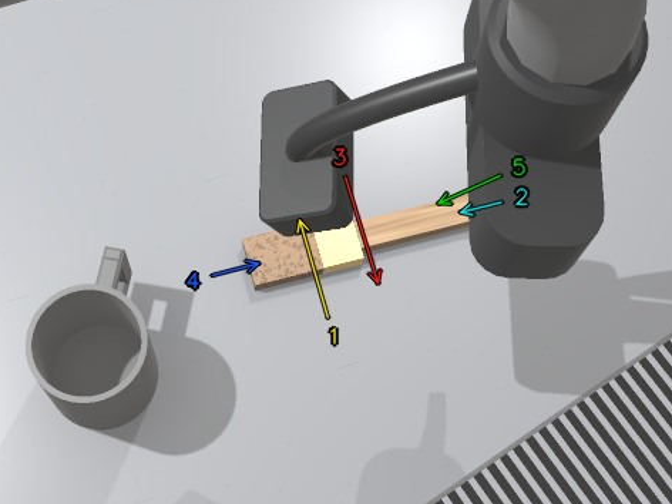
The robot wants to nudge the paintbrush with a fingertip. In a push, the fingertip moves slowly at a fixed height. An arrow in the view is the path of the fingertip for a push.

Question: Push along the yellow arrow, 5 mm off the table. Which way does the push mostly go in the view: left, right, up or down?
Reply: up

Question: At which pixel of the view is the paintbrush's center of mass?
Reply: (351, 239)

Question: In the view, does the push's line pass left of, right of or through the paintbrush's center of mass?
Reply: Left of it

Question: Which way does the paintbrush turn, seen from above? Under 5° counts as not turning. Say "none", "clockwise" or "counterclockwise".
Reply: clockwise
